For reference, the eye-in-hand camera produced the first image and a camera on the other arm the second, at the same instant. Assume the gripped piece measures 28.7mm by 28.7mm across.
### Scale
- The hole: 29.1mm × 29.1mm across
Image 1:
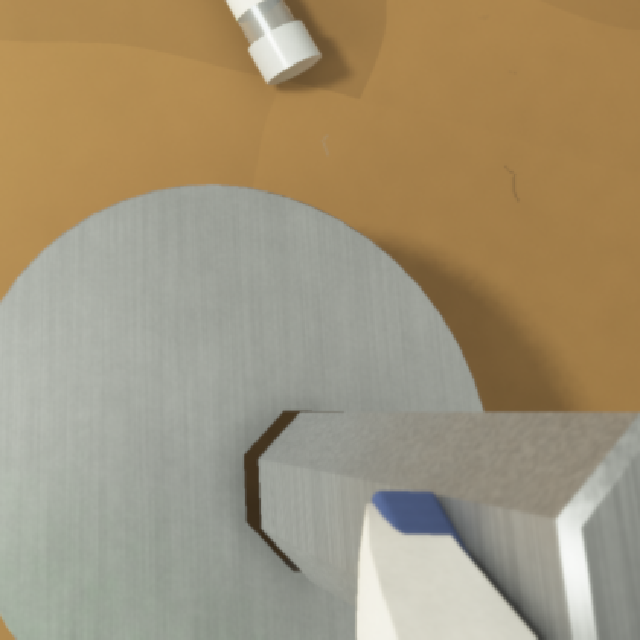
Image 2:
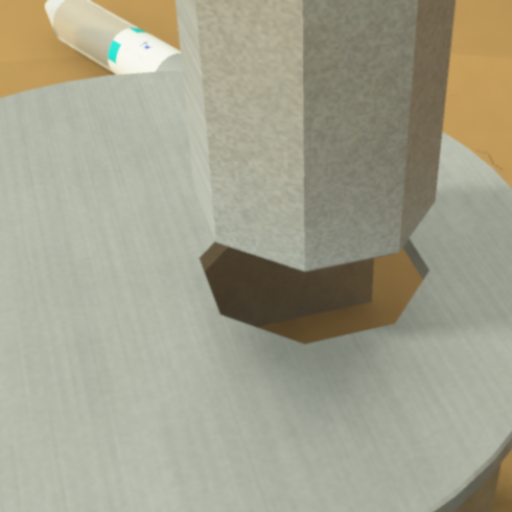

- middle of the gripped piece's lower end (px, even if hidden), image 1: (335, 494)
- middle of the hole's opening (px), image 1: (319, 489)
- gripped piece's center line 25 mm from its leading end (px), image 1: (383, 507)
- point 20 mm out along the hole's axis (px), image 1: (352, 498)
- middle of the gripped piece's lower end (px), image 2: (315, 201)
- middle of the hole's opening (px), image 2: (315, 264)
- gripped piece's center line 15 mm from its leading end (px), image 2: (315, 99)
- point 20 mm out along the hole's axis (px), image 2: (315, 138)
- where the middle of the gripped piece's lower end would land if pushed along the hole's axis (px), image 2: (315, 264)
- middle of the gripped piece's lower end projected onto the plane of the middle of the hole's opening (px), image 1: (319, 490)
